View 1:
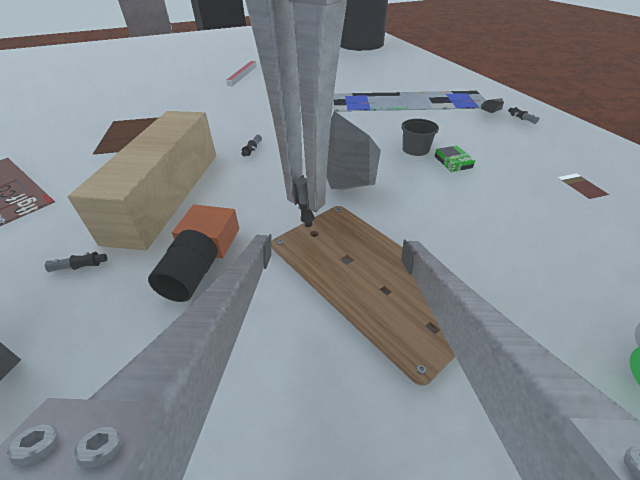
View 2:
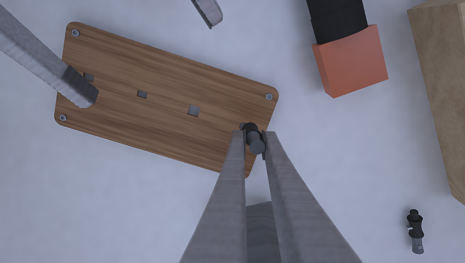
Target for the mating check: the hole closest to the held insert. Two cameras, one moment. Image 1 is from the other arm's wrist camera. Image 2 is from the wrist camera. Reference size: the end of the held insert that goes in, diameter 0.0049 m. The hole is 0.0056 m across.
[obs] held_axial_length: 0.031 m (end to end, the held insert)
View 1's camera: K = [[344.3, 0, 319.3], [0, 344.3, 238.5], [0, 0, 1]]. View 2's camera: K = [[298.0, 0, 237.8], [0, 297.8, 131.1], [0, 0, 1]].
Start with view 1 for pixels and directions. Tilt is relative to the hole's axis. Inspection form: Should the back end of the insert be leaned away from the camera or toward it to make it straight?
The back end should be leaned 2.6° toward the camera.

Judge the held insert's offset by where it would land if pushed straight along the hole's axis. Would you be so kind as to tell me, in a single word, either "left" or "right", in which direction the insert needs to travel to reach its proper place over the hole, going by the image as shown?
right

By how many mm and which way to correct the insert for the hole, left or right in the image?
3 mm right

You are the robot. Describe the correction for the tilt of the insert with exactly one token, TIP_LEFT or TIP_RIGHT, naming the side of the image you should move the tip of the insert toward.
TIP_LEFT

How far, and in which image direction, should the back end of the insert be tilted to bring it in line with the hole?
5.1° to the right
